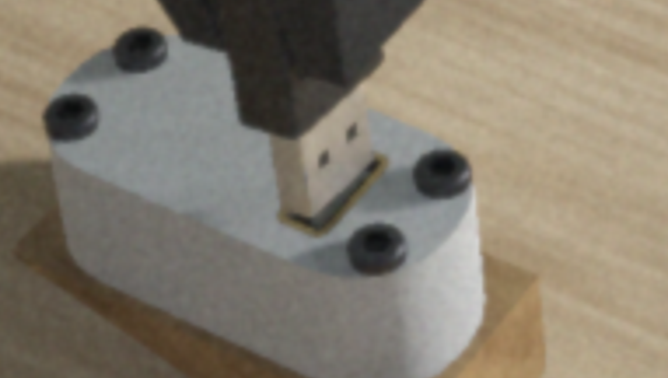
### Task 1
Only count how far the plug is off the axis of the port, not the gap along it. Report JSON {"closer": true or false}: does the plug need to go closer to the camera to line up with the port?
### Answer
{"closer": false}

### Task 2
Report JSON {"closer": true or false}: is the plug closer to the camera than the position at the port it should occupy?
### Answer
{"closer": true}

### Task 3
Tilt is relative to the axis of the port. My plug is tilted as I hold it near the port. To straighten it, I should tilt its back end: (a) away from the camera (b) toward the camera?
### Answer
b

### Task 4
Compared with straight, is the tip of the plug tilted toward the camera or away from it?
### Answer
The tip is tilted 9° toward the camera.
